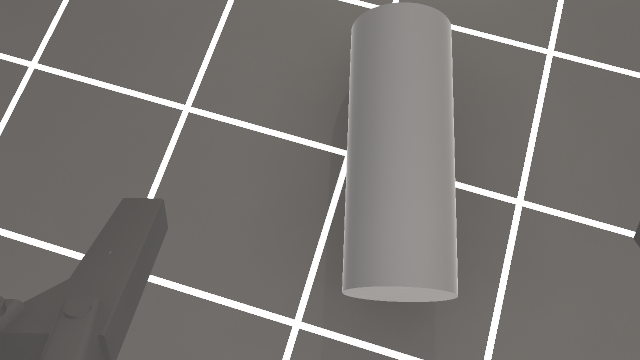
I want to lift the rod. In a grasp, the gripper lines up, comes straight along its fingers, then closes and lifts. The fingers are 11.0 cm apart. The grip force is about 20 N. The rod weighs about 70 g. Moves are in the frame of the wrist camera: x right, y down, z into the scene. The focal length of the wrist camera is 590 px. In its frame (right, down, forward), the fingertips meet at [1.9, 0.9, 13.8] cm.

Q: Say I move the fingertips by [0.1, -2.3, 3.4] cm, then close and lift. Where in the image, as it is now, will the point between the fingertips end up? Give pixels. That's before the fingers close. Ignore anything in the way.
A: [390, 132]

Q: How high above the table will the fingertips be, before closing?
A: 3.3 cm

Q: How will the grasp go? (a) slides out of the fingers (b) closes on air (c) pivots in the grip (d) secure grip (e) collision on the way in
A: a
